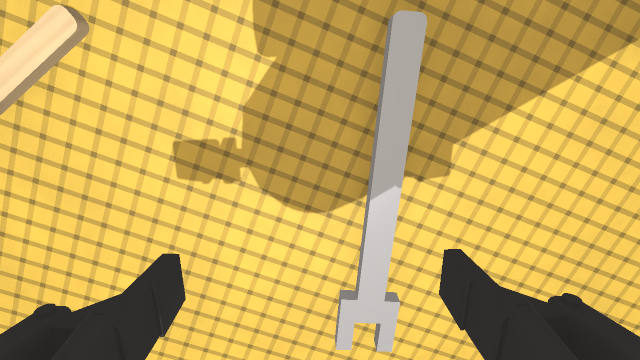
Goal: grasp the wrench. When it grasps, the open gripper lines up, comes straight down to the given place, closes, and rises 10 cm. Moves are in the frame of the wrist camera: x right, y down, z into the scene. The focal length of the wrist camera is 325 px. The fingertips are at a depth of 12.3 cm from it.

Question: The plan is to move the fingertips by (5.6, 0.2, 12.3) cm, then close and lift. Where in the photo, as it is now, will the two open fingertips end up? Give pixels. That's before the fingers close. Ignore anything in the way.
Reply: (325, 230) and (454, 228)

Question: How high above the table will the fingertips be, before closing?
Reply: 1.6 cm

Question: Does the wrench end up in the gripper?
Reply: No.

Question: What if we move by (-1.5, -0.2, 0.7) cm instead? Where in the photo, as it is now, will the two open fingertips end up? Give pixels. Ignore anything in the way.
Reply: (152, 266) and (398, 261)

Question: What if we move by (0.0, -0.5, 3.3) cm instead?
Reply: (212, 245) and (415, 242)

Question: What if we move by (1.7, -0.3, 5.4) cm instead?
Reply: (255, 241) and (434, 238)

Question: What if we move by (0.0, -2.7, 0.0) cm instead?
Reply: (182, 206) and (441, 202)

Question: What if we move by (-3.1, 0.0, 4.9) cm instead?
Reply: (163, 248) and (348, 245)

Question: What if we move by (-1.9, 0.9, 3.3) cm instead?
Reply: (172, 274) and (377, 270)

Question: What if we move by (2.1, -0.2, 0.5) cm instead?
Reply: (241, 266) and (487, 262)

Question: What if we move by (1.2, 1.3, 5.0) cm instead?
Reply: (245, 273) and (429, 270)
